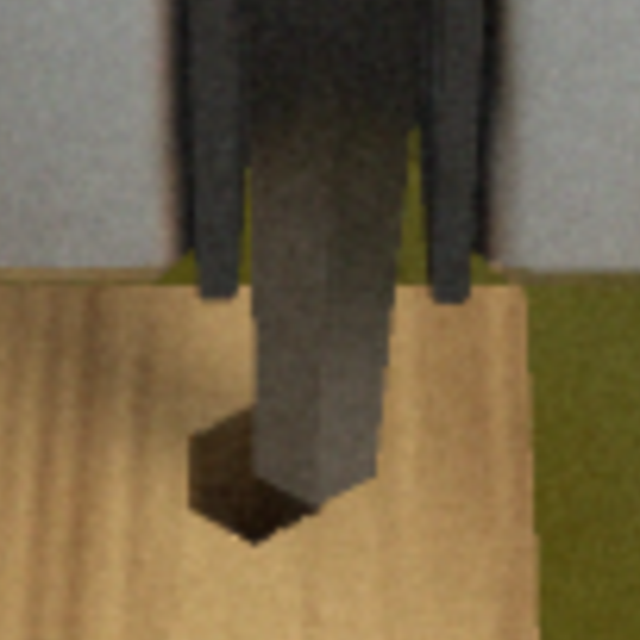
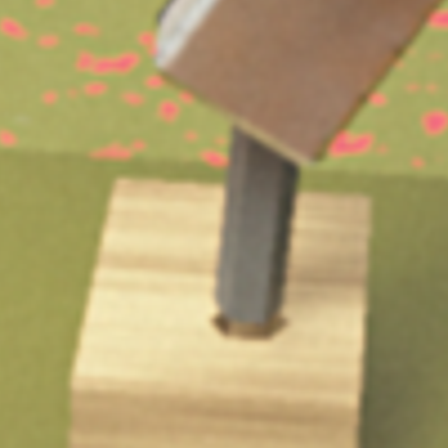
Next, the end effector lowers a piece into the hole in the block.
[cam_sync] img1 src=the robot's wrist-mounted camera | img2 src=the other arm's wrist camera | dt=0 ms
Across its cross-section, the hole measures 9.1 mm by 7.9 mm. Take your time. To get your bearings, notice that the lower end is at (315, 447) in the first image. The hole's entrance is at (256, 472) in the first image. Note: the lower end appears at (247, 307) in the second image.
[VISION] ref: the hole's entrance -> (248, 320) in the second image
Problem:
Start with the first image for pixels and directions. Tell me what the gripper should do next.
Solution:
Tilt the piece's top 3° toward the camera, pivoting on its lower end. Shift the piece 4 mm left. Then slide it straight in.
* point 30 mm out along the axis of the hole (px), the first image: (233, 206)
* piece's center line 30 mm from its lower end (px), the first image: (329, 129)
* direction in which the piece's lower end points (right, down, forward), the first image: [-0.03, 0.42, 0.91]
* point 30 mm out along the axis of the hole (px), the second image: (260, 79)
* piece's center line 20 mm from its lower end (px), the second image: (266, 149)
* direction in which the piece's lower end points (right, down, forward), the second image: [-0.09, 0.85, 0.52]
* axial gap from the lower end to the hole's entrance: 4 mm
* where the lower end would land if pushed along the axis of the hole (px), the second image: (245, 337)
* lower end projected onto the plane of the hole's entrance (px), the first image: (316, 474)

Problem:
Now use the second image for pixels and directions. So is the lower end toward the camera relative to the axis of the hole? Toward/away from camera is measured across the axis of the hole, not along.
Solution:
yes
